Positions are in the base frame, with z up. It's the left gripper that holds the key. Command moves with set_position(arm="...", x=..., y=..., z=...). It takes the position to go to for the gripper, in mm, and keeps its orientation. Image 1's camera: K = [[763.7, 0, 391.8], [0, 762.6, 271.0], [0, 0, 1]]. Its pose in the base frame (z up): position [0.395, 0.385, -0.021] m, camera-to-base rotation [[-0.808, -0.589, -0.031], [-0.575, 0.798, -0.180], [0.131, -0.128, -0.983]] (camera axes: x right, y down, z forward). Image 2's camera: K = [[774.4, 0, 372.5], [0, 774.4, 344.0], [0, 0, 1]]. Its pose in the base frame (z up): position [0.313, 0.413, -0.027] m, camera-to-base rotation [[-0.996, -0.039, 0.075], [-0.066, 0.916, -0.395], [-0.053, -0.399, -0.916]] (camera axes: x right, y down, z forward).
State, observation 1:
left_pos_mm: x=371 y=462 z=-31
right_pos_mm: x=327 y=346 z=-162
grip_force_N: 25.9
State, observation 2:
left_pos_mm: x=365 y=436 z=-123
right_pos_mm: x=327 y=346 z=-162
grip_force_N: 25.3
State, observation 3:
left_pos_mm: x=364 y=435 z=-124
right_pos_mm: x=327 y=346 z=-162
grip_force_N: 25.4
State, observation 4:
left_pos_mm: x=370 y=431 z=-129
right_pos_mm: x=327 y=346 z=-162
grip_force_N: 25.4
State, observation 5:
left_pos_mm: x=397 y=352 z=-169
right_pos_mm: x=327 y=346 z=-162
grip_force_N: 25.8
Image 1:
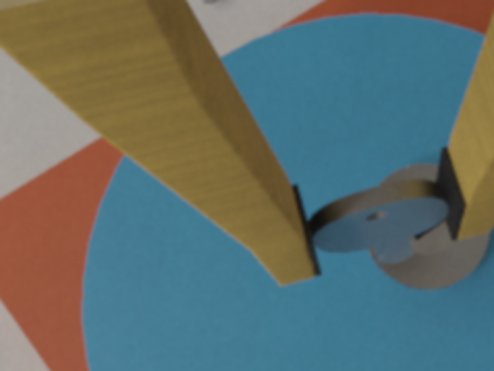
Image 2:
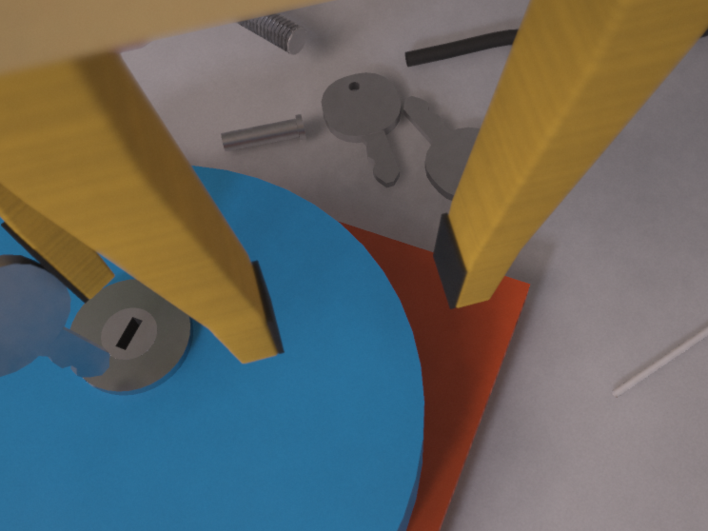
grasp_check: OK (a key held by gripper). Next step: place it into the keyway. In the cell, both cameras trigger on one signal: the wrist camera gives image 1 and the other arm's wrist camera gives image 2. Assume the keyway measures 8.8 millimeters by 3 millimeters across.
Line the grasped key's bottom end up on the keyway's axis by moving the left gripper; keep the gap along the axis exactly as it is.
set_position(arm="left", x=395, y=340, z=-169)
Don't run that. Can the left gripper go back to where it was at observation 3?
set_position(arm="left", x=364, y=435, z=-124)
